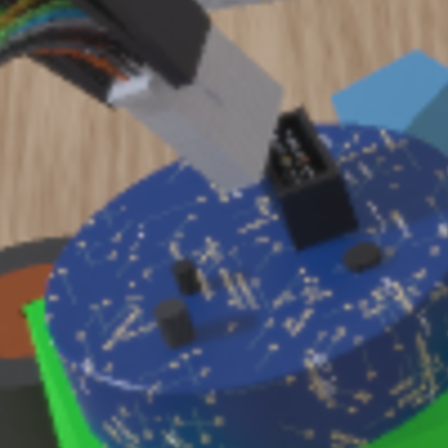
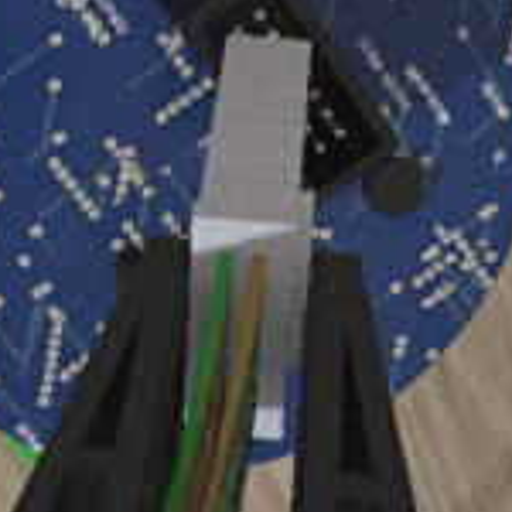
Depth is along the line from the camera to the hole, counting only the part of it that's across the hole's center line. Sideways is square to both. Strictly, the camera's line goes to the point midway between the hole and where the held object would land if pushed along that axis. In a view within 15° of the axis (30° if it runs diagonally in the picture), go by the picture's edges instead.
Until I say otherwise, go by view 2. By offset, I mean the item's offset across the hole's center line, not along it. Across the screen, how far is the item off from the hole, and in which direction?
4.1 mm to the left
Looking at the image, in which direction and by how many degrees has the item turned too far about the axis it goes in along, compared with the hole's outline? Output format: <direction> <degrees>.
clockwise 35
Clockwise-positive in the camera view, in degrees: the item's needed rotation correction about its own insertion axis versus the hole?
-35°
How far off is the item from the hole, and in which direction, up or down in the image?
2.8 mm down
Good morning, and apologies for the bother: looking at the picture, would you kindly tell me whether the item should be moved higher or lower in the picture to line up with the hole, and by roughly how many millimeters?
Higher, by 2.8 mm
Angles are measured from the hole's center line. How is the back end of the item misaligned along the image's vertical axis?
Tilted down
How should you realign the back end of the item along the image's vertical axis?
Tilt it up
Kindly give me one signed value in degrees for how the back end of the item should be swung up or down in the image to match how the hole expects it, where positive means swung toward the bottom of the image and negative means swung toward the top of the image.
-15°
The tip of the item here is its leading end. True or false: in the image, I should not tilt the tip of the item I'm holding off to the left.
False
